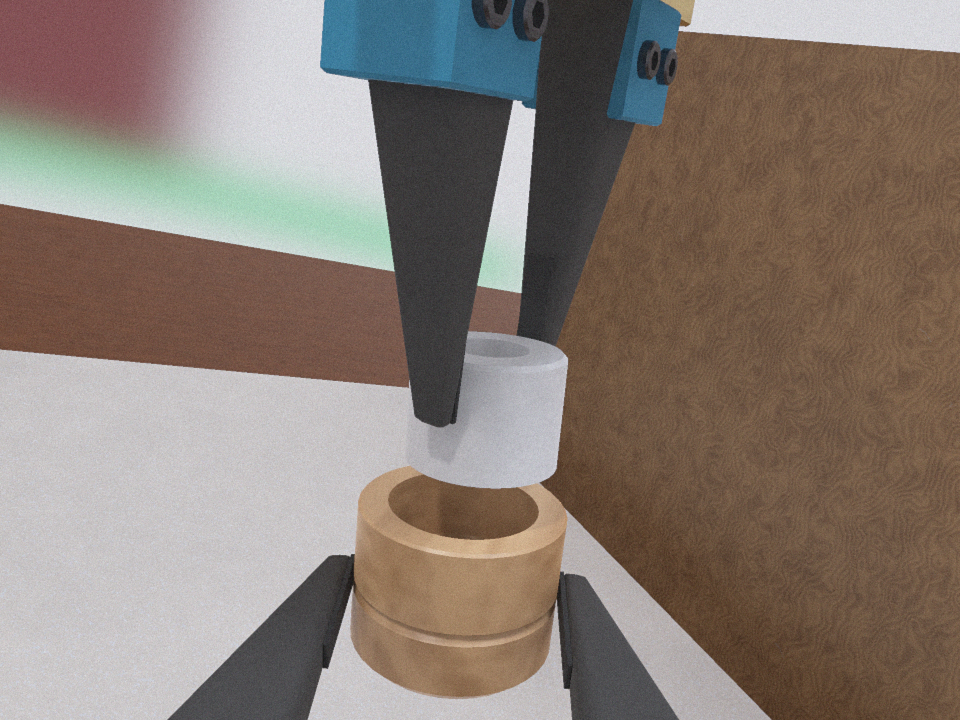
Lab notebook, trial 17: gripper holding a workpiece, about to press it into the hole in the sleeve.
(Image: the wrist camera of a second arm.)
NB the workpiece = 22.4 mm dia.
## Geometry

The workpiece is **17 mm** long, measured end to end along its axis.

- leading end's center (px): (480, 458)
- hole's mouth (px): (463, 503)
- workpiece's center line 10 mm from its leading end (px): (486, 393)
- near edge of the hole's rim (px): (459, 538)
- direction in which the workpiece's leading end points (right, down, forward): [-0.08, 0.97, 0.24]
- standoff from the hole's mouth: 8 mm
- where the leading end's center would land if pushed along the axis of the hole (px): (475, 508)
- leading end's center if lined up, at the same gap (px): (468, 453)
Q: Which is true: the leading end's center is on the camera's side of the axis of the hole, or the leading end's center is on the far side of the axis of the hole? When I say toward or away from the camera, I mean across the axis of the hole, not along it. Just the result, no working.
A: camera's side
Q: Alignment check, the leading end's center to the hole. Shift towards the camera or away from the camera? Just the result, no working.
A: away
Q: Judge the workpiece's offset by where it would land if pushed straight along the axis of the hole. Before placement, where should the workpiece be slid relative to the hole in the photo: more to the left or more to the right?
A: It should be slid more to the left.
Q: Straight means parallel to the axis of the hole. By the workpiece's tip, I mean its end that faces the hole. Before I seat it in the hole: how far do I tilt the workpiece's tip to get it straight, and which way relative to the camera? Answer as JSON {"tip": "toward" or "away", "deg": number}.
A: {"tip": "away", "deg": 1.6}
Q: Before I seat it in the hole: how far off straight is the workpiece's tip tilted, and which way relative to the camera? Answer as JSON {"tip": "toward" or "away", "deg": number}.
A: {"tip": "toward", "deg": 1.6}
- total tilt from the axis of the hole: 1.9°
